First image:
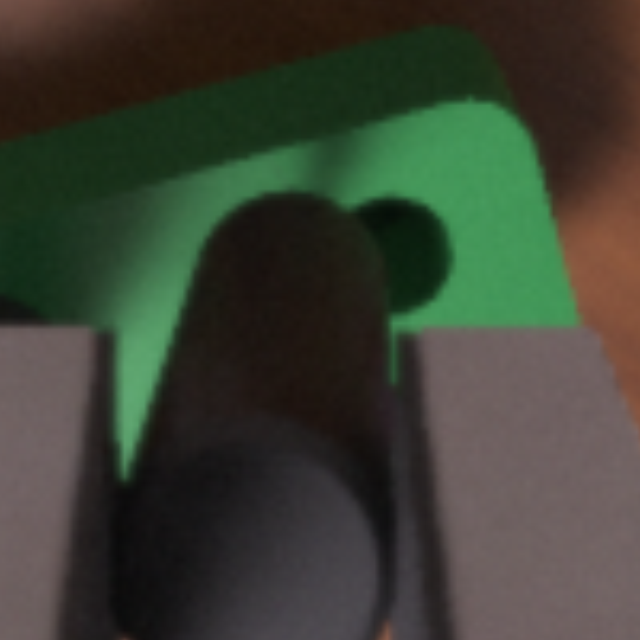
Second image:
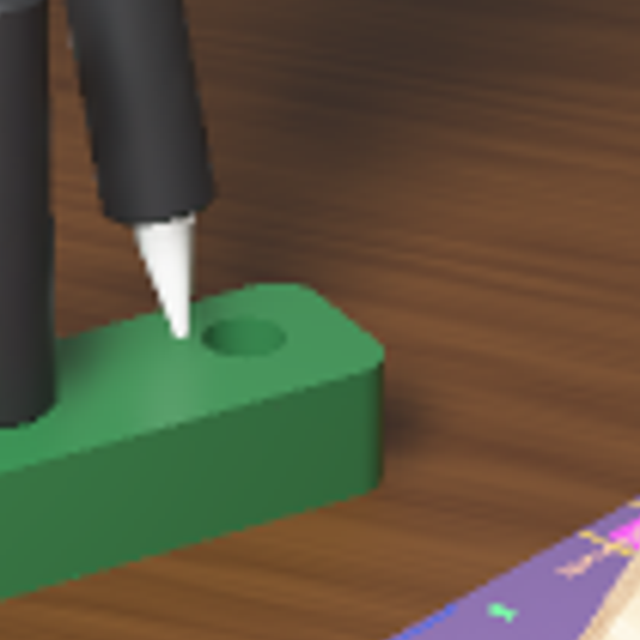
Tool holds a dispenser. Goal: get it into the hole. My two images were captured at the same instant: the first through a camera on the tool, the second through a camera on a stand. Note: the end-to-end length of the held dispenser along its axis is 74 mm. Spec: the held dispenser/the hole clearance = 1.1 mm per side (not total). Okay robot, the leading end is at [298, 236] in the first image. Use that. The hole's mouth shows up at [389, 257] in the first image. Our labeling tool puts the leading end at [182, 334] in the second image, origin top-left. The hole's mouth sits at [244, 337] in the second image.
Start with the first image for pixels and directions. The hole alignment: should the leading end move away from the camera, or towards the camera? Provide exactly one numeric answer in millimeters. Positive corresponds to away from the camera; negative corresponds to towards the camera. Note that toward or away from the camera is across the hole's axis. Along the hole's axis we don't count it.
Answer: 4

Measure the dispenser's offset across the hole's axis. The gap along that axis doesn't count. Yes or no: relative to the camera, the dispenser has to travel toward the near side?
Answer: No

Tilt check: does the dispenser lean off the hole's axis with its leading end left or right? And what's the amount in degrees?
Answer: 3.2° right

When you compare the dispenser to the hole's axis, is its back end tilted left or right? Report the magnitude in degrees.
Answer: 3.2° left

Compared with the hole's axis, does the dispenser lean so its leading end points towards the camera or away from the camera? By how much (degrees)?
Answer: 13.8° away

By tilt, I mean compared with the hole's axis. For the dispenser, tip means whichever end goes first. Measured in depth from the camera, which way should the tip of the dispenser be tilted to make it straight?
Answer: Toward the camera

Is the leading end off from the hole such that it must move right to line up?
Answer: Yes

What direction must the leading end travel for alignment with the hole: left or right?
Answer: Right

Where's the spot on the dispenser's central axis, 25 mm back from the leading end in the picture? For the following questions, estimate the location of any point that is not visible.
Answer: [286, 314]

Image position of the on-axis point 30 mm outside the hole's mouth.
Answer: [436, 451]

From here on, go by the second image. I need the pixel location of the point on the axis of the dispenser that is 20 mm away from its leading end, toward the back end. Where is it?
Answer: [156, 185]

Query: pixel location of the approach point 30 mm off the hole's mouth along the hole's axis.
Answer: [243, 125]

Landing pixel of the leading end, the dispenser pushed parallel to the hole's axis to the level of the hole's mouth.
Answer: [182, 337]

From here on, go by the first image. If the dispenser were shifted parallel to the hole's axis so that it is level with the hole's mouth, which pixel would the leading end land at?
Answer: [297, 234]

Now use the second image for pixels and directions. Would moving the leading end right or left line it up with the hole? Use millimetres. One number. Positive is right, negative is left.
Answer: 8

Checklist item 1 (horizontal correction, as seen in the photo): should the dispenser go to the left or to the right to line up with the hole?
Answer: Right
